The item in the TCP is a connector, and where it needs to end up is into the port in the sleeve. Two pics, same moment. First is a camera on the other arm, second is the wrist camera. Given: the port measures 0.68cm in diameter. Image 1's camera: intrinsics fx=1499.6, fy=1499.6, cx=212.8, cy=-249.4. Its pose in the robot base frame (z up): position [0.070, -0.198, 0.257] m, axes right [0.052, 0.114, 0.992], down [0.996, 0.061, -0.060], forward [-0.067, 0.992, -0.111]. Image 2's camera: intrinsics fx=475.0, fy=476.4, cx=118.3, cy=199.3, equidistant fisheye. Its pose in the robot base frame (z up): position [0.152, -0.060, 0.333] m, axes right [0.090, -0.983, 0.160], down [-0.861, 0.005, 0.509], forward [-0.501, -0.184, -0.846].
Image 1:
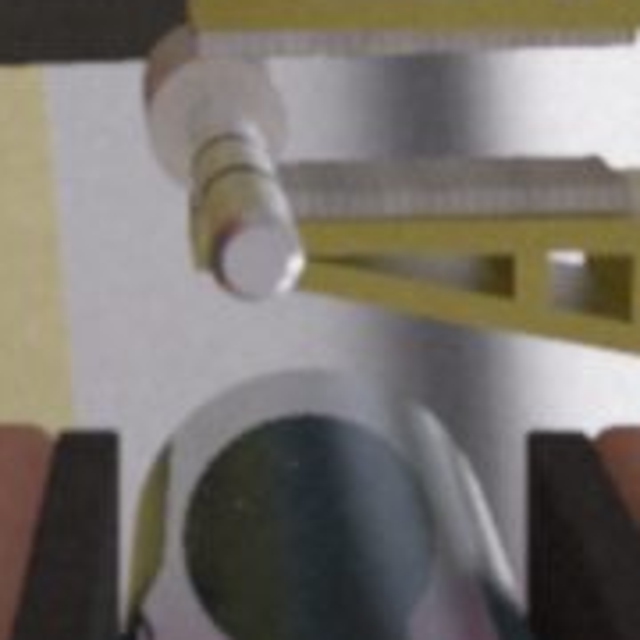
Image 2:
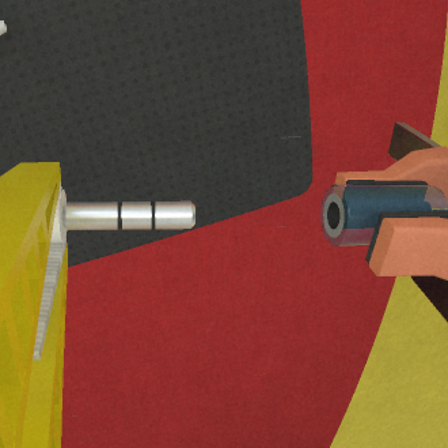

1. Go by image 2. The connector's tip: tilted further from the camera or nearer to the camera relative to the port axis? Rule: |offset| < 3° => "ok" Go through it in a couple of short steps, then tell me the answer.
If it were straight, the connector would be seen about 78° from end-on
It's seen about 83° from end-on
Its rear end leans 83 - 78 = 5° further from the camera, so its tip points nearer to the camera
Final answer: Nearer
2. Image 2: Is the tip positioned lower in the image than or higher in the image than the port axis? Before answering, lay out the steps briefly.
Tip at (194, 214), port at (333, 215)
Gap along the axis ≈ 35.3 mm
Pushed straight in, it lands at (331, 212)
Its miss has a component of 2.7 px toward the top of the picture
Scale that way ≈ 4.08 px/mm
Offset = 2.7 / 4.08 = 0.7 mm
Final answer: Higher
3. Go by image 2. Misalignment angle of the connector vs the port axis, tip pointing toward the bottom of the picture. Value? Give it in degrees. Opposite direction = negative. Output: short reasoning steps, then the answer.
Tip at (194, 214)
30 mm back along its center line: (63, 216)
If it were straight, that would be at (62, 216)
The difference has a component of 0.0 px toward the bottom of the picture
At about 4.42 px/mm, that's 0.0 / 4.42 = 0.0 mm
Its rear end leans asin(0.0 / 30) = 0° that way
Final answer: 0
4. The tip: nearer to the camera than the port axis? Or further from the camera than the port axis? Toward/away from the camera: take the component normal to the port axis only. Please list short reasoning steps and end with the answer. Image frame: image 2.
Image 2: tip at (194, 214), port at (333, 215)
Image 1: tip at (256, 261), port at (308, 540)
Let g be the gap along the axis, d the offset away from image 2's camera, and s the offset downward in image 2
s ≈ -0.7 mm
In image 2 it looks 31.4 mm out along the axis: 0.87 g + 0.49 d = 31.4
In image 1 it looks -1.2 mm across the axis (right is positive): -0.8 d + 0.59 s = -1.2
Solving: g = 35.5 mm, d = 1.0 mm
Final answer: Further
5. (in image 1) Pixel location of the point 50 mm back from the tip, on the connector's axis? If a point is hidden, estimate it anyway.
(200, 67)
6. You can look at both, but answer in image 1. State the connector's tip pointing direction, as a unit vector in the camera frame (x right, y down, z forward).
[0.08, 0.05, -1.00]
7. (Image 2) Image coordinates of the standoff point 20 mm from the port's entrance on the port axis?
(259, 216)
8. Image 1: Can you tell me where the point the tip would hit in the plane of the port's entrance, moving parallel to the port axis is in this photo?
(280, 542)
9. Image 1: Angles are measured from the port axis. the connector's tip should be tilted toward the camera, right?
yes
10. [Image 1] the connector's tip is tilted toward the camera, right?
no
